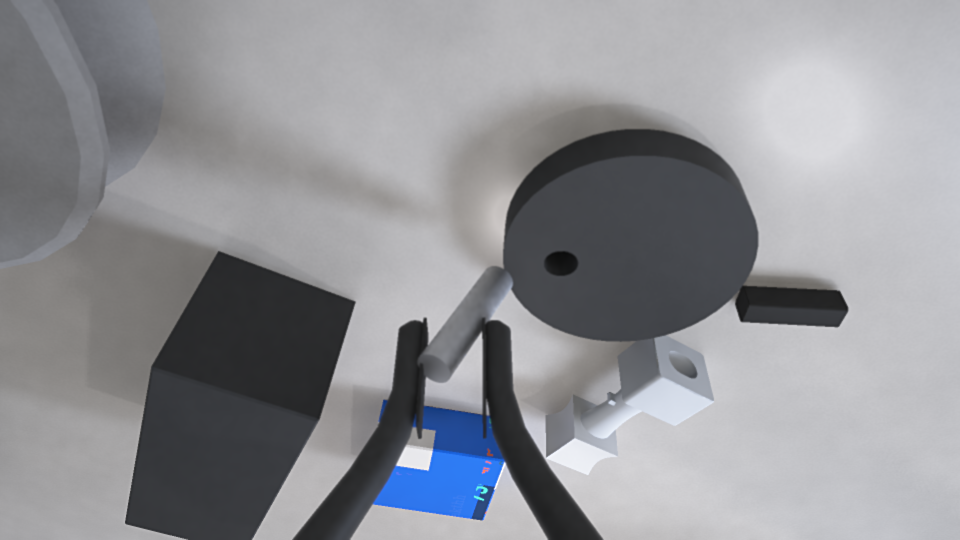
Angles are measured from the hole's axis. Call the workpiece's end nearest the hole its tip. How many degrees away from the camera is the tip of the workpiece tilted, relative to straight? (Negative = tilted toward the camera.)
7°
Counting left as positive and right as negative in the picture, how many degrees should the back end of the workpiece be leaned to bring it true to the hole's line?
-20°
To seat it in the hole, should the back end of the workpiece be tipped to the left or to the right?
right
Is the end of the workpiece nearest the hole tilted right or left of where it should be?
right
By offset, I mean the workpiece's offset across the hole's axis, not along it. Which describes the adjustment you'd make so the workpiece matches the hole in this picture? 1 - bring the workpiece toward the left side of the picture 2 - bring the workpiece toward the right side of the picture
2
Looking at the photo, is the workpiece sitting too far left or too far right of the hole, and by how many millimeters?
Too far left, 15.7 mm
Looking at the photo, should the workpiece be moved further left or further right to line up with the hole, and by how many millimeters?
Further right, 15.7 mm
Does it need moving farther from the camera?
No.
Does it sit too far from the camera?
Yes.
